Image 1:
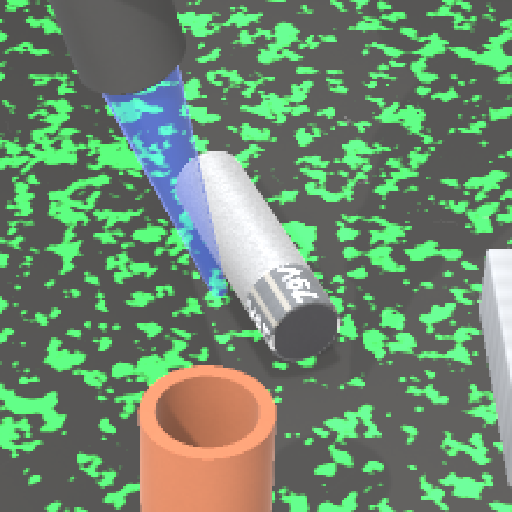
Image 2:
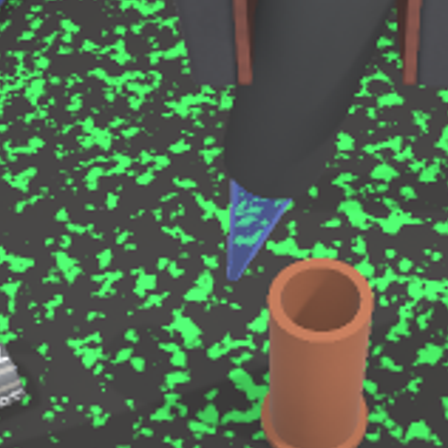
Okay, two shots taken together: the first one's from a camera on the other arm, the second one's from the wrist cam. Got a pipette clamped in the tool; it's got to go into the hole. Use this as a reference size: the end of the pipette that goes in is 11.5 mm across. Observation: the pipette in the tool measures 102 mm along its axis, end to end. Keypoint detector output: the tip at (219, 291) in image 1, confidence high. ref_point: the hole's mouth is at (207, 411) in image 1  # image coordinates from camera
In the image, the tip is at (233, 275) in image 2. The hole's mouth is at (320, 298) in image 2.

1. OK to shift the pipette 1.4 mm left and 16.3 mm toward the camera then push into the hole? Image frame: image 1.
Not yet. Tilt the pipette's upper end 15° right and 7° away from the camera, pivoting on its tip. Then make that move, and guide it straight in.
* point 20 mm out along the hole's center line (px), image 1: (209, 306)
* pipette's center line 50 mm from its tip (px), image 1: (124, 38)
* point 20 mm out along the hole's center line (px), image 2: (324, 234)
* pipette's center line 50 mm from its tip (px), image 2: (277, 143)
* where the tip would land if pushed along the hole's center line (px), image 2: (234, 303)
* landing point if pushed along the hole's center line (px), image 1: (218, 338)
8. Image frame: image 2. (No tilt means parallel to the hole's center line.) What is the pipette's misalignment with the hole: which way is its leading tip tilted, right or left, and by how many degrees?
Left, 9 degrees
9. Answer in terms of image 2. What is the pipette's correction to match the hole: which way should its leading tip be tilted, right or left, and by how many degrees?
Right, 9 degrees
